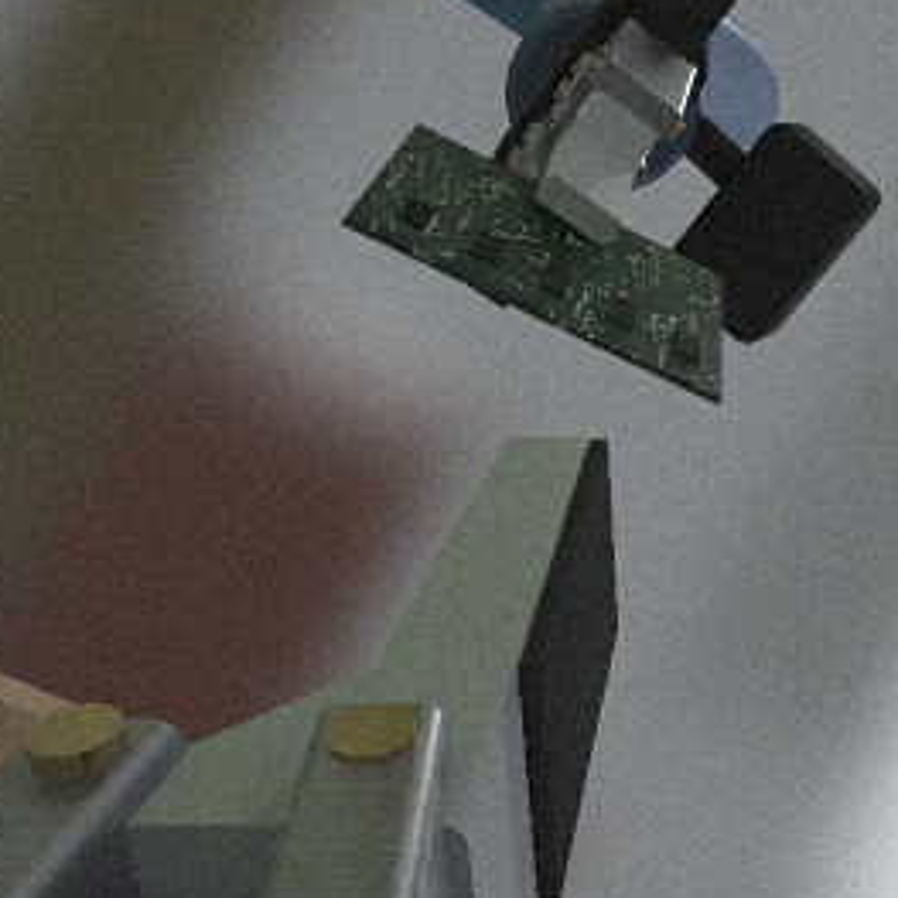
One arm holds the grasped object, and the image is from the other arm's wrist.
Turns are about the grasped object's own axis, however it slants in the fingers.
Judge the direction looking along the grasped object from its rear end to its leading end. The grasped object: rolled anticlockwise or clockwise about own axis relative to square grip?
Clockwise

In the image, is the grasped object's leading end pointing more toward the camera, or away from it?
Toward

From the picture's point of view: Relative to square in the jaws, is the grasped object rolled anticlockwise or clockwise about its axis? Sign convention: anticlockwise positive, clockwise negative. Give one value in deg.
9

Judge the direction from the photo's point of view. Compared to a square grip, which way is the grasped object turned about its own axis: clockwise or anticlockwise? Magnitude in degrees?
Anticlockwise, 9°

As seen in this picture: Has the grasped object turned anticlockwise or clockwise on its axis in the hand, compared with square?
Anticlockwise
